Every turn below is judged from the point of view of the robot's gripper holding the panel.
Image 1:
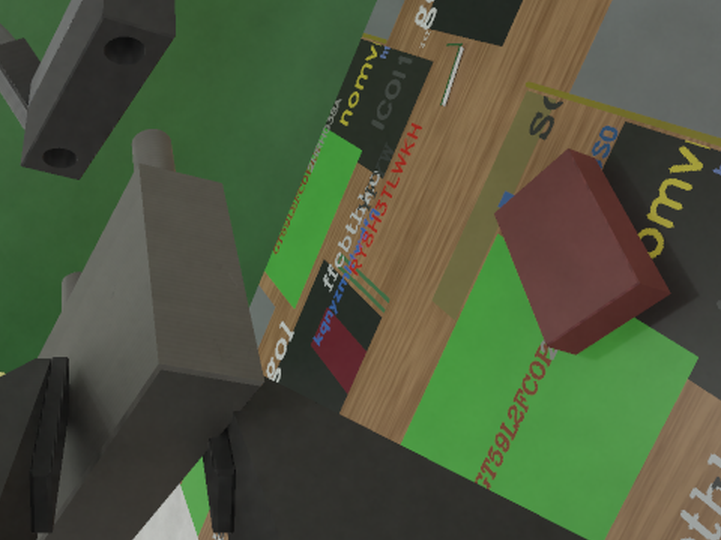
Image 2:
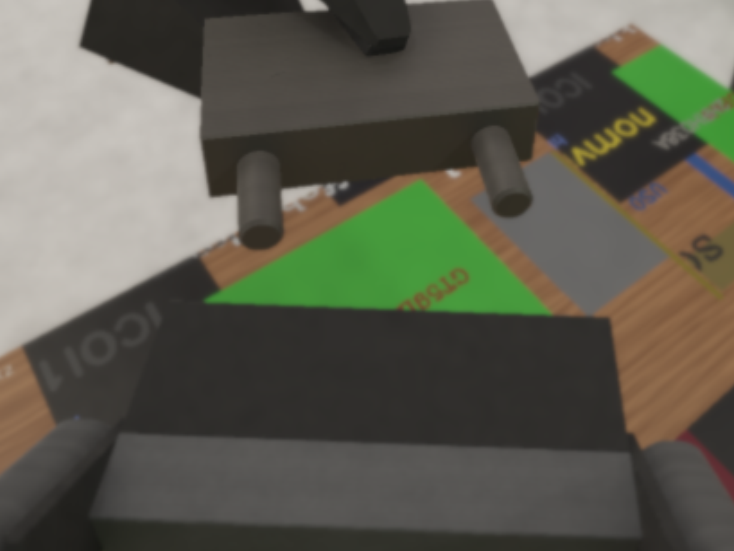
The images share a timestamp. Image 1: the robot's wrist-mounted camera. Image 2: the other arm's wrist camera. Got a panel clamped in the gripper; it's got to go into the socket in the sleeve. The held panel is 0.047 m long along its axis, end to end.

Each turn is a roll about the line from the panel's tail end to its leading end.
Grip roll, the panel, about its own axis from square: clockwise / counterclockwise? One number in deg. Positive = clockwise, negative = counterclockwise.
21
